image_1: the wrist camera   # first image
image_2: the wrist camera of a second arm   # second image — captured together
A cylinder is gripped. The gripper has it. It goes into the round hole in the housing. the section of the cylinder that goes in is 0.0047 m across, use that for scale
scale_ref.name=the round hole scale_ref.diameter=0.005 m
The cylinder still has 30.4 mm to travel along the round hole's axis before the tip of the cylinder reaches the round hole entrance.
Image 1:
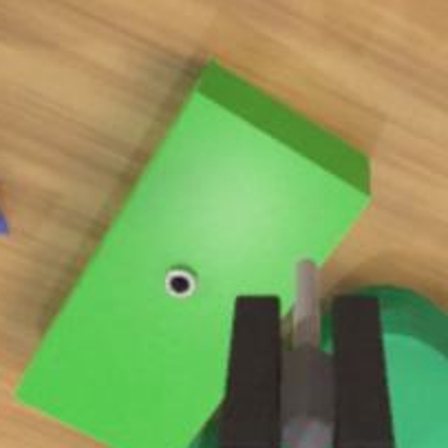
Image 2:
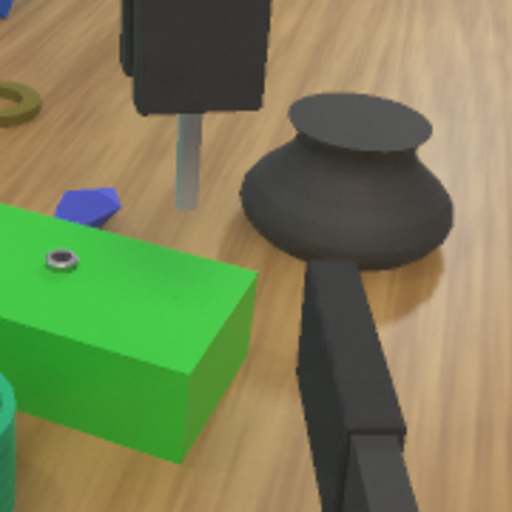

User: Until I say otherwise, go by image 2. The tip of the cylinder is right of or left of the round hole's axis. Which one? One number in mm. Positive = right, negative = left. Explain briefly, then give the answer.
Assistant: Tip at [185, 205], round hole at [61, 256]
Gap along the axis ≈ 30.4 mm
Pushed straight in, it lands at [175, 329]
Its miss has a component of 116.8 px right
Scale that way ≈ 4.42 px/mm
Offset = 116.8 / 4.42 = 26.4 mm
Final answer: 26.4
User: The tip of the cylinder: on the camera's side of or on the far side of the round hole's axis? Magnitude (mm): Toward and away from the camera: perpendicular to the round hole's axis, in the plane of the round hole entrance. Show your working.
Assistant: Image 2: tip at [185, 205], round hole at [61, 256]
Image 1: tip at [306, 268], round hole at [179, 284]
Let g be the gap along the axis, d the offset away from image 2's camera, and s the offset to the right in image 2
s ≈ 26.4 mm
In image 2 it looks 11.0 mm out along the axis: 0.86 g + 0.52 d - 0.03 s = 11.0
In image 1 it looks 23.0 mm across the axis (right is positive): -0.99 d - 0.16 s = 23.0
Solving: g = 30.3 mm, d = -27.5 mm
Final answer: camera's side, 27.5 mm
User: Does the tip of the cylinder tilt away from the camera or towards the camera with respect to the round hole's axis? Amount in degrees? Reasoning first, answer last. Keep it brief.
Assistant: If it were straight, the cylinder would be seen about 62° from end-on
It's seen about 59° from end-on
Its tail end leans 62 - 59 = 3° towards the camera, so its tip points away from the camera
Final answer: away, 3°
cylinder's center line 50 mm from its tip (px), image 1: [306, 432]
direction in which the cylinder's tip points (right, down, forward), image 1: [0.00, -0.52, 0.85]
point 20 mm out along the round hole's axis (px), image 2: [63, 181]
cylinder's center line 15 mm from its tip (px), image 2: [189, 138]
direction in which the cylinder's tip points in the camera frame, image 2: [-0.02, 0.84, 0.55]
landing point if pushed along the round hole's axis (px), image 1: [312, 204]
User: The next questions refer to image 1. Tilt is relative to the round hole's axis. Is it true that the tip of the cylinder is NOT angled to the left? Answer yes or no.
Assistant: no
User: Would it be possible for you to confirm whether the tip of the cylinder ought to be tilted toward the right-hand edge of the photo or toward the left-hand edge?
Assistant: It ought to be tilted toward the right-hand edge.
